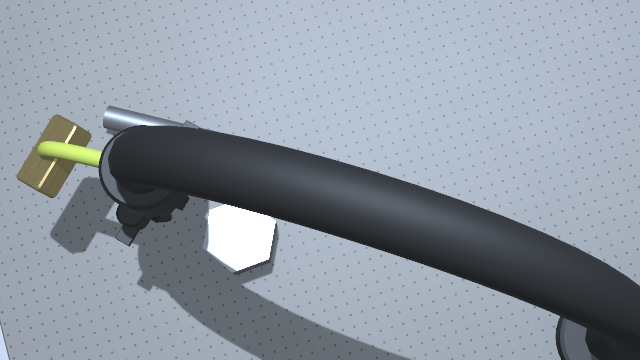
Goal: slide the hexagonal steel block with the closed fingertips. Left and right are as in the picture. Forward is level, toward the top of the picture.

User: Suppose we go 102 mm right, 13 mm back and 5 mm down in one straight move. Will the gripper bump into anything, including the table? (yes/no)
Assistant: yes
